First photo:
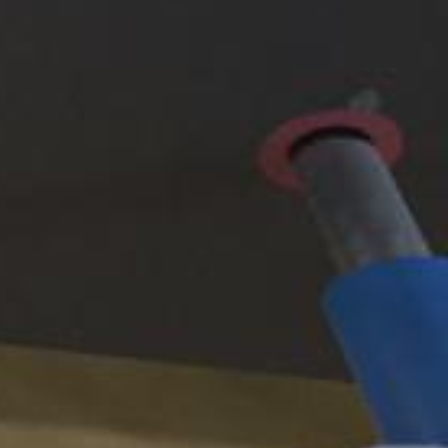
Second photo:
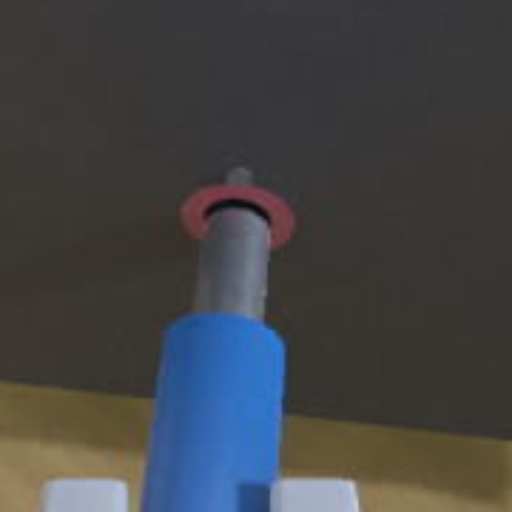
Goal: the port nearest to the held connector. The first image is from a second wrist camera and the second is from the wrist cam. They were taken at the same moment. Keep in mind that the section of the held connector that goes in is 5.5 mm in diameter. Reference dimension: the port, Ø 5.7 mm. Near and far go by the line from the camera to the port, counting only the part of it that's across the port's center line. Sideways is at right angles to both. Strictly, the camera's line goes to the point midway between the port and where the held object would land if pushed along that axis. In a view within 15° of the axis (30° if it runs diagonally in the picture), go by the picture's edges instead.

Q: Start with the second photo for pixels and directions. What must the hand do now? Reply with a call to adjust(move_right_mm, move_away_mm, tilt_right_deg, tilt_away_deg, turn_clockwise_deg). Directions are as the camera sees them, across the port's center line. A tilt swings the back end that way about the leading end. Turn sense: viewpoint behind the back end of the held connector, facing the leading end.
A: adjust(0.0, 0.0, 0, -1, 0)
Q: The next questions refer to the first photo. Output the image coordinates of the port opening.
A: (329, 149)
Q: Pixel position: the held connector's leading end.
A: (330, 152)
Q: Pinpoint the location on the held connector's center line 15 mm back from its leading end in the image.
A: (429, 354)
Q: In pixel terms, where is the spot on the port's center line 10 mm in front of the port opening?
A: (393, 276)
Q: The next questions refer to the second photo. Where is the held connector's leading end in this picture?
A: (237, 221)
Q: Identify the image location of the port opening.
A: (237, 219)
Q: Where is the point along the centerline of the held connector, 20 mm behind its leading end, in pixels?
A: (211, 468)
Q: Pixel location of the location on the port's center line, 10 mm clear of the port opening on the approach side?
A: (225, 330)
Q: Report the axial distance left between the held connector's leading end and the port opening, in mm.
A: 0.2 mm
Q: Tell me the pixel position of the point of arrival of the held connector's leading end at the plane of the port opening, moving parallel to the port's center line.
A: (238, 219)
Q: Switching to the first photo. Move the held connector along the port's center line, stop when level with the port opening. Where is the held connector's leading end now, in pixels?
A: (329, 150)
